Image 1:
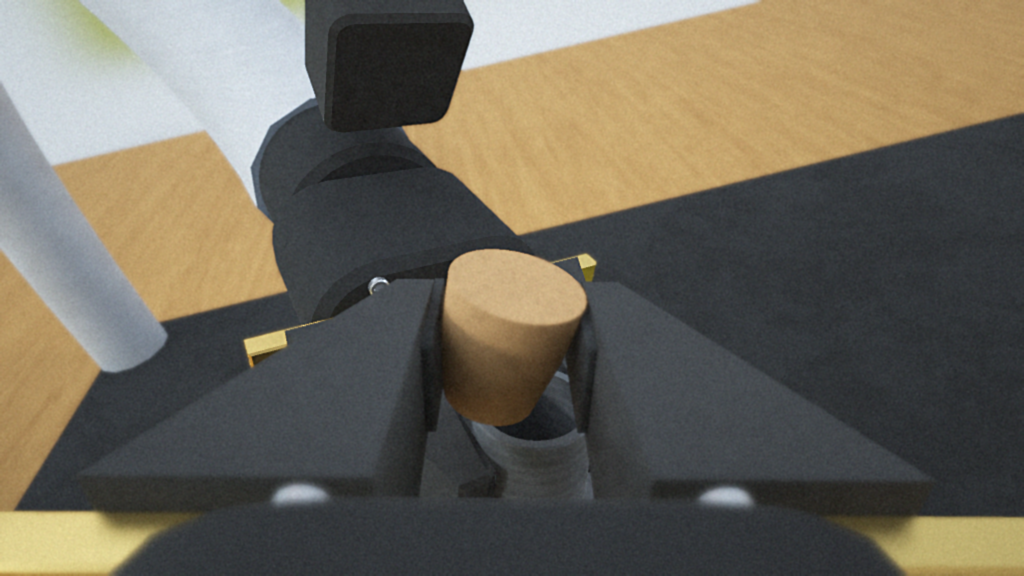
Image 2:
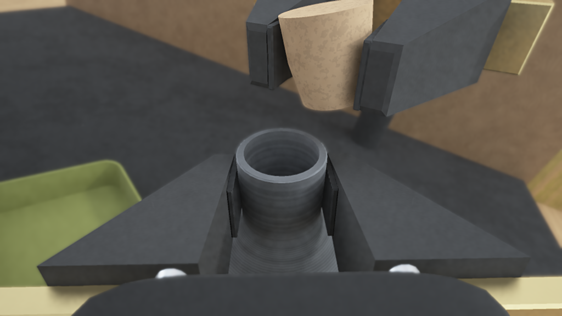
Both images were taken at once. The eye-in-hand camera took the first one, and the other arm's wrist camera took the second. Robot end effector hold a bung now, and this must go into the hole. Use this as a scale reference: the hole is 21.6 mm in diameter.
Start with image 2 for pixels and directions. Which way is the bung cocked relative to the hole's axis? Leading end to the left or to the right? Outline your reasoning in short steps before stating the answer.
Leading end at (332, 98)
20 mm back along its center line: (325, 20)
If it were straight, that would be at (340, 20)
The difference has a component of 14.8 px to the left
At about 4.22 px/mm, that's 14.8 / 4.22 = 3.5 mm
Its back end leans asin(3.5 / 20) = 10° that way, so its leading end points to the right
Answer: Right
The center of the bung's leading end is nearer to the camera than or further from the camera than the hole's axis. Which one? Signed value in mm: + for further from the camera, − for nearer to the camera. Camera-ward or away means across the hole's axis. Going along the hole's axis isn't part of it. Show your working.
Image 2: leading end at (332, 98), hole at (281, 151)
Image 1: leading end at (489, 391), hole at (533, 403)
Let g be the gap along the axis, d the offset away from image 2's camera, and s the offset to the right in image 2
s ≈ 13.2 mm
In image 2 it looks 14.7 mm out along the axis: 0.8 g + 0.59 d - 0.06 s = 14.7
In image 1 it looks 1.5 mm out along the axis: 0.76 g - 0.58 d - 0.31 s = 1.5
Solving: g = 13.5 mm, d = 8.0 mm
Answer: 8.0
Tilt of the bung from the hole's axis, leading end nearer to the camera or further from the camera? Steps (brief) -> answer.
Leading end at (332, 98)
20 mm back along its center line: (325, 20)
If it were straight, that would be at (340, 20)
The difference has a component of 2.0 px further from the camera
At about 1.07 px/mm, that's 2.0 / 1.07 = 1.9 mm
Its back end leans asin(1.9 / 20) = 5° that way, so its leading end points nearer to the camera
Answer: Nearer
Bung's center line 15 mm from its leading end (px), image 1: (507, 323)
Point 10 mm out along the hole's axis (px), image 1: (535, 365)
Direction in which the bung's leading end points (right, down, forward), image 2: [0.17, 0.84, 0.51]
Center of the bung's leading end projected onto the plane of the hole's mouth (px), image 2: (327, 138)
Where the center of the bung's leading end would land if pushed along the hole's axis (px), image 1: (488, 446)
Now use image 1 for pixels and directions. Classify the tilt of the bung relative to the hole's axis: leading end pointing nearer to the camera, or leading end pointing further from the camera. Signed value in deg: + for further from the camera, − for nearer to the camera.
1
